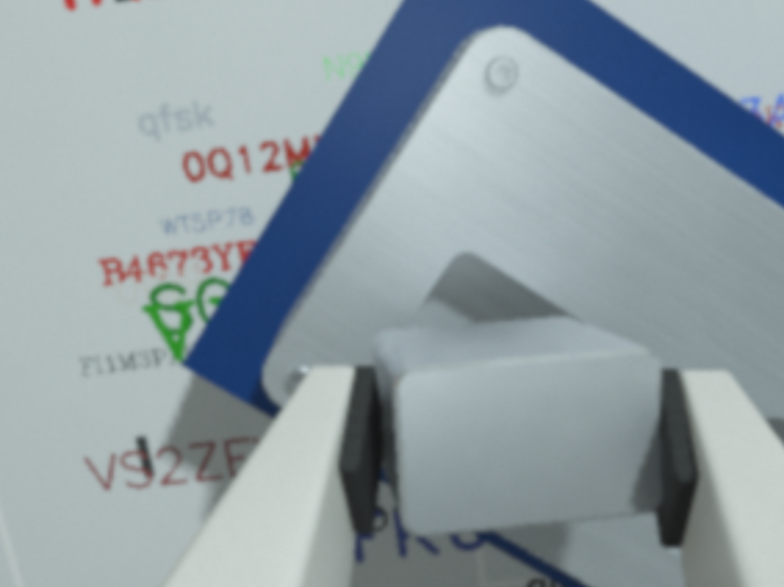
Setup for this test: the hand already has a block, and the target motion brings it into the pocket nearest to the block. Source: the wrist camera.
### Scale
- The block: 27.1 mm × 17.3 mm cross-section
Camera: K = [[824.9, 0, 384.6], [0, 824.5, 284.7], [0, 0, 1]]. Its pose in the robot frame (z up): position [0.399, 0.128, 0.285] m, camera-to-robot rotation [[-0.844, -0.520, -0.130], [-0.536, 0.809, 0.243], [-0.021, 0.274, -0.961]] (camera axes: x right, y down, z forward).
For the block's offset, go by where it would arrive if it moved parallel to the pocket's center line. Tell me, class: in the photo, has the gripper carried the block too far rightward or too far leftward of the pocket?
It has carried it too far leftward.
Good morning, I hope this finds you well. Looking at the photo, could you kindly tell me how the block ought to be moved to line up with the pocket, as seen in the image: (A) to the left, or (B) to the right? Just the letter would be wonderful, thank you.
B
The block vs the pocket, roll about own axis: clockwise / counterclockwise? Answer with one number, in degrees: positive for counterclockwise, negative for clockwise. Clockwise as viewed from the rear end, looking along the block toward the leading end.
36
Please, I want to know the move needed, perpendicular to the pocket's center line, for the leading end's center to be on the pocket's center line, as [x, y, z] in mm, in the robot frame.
[-2.9, -4.5, 0.0]
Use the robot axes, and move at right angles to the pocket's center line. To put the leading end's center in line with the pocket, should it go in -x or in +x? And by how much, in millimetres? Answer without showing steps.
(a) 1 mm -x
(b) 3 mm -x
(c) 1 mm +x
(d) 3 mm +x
b
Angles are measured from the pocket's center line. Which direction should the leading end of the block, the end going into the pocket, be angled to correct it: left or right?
right
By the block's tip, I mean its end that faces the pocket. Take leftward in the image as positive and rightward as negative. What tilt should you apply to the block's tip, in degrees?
-10°
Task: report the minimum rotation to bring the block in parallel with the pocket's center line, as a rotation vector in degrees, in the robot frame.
[-13, 0, 0]
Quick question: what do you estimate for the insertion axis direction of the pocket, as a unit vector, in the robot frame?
[0.00, 0.00, -1.00]
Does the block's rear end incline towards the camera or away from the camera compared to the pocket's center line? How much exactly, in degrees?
towards, 9°
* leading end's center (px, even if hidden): (477, 388)
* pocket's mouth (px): (509, 352)
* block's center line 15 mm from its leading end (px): (505, 416)
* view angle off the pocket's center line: 22°
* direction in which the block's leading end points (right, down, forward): [-0.10, -0.09, 0.99]
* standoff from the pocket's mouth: 7 mm
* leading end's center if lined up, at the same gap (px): (516, 372)
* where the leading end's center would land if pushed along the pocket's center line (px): (473, 367)
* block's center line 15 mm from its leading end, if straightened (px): (489, 440)
